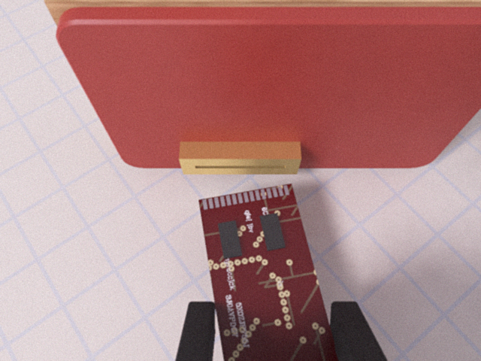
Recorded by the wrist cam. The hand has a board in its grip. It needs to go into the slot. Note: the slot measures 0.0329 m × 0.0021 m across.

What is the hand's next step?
Swing the board's tail end 10.8 deg left, pivoting on its tip. Shift the board 2 mm left and 5 mm to the far side. Then guide it straight in.

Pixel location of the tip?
(245, 192)

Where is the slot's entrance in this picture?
(240, 167)

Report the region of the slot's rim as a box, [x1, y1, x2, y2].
[194, 165, 285, 168]

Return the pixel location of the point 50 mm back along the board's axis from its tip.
(278, 347)

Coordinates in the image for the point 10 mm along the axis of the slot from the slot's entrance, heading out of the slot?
(240, 192)

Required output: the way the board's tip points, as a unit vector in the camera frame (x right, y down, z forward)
[-0.19, -0.89, 0.42]

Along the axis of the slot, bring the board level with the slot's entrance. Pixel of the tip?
(245, 160)

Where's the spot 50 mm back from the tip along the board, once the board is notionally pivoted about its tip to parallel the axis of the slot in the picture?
(246, 350)
